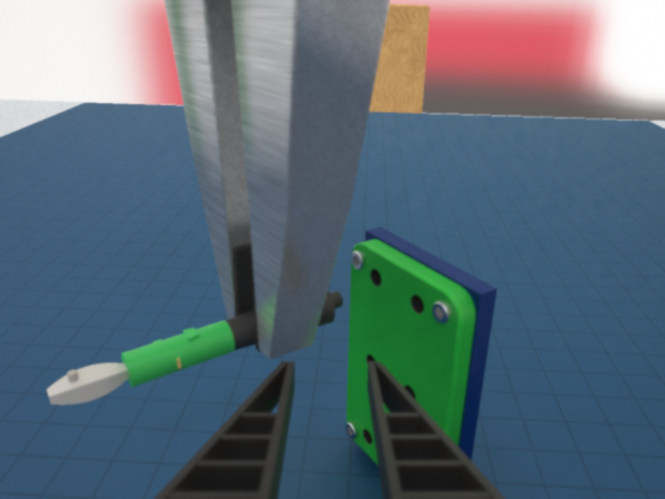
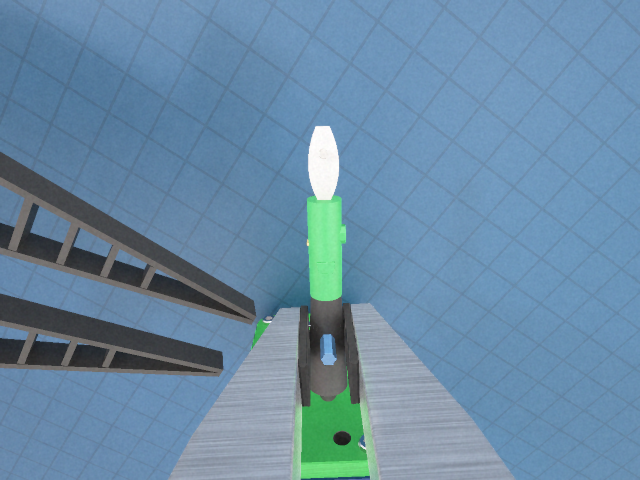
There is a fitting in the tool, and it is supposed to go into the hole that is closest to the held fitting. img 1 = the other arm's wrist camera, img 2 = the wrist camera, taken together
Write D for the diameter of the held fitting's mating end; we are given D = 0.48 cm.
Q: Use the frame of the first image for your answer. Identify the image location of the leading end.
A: (339, 298)

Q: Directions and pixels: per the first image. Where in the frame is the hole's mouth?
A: (375, 277)

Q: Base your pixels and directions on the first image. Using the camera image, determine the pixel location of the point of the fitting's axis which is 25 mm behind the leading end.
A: (259, 325)

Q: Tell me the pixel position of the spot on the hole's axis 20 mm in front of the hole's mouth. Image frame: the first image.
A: (320, 294)

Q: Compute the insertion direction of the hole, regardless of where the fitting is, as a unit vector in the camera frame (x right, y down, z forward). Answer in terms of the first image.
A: [0.82, -0.22, 0.52]

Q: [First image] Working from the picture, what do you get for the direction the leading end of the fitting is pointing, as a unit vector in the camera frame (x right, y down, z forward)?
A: [0.84, -0.25, 0.48]

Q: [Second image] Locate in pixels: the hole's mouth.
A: (342, 438)

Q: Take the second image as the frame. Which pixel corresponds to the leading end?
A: (328, 396)

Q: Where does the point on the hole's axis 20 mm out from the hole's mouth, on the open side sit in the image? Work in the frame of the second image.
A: (339, 386)

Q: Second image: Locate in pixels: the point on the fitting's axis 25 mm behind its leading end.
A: (326, 322)

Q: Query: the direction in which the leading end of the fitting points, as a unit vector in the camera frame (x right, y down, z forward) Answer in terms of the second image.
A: [0.02, 0.94, 0.35]

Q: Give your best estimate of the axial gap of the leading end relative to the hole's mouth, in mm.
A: 15.8 mm

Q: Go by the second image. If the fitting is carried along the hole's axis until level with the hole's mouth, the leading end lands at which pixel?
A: (330, 436)

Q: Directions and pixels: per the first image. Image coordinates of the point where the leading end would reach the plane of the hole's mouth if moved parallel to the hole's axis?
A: (382, 284)

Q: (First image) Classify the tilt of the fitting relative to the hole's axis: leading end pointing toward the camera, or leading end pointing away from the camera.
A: Toward

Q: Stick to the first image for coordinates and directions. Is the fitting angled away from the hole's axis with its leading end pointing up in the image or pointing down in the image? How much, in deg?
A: Up, 1°

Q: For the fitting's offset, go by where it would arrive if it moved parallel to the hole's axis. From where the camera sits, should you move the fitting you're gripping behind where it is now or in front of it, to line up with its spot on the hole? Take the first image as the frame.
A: Behind

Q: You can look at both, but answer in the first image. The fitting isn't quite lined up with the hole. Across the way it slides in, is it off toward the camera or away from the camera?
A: toward
